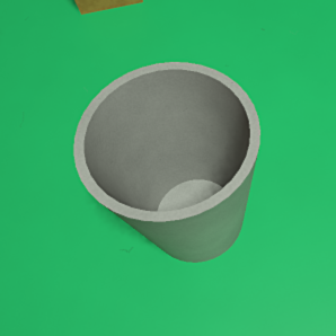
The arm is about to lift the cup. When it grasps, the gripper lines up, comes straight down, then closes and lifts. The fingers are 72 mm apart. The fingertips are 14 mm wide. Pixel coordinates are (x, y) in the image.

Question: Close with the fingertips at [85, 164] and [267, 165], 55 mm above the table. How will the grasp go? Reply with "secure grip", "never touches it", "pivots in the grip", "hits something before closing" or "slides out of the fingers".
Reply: secure grip
